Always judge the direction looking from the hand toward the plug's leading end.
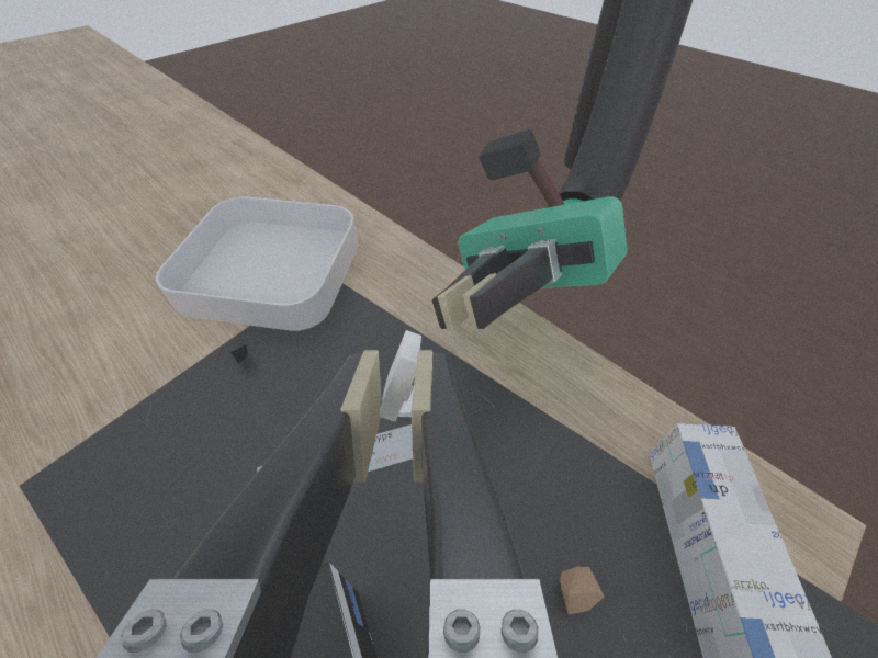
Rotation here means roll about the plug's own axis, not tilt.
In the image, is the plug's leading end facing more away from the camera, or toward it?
Away
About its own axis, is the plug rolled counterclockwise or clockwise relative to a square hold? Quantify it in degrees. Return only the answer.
22° clockwise
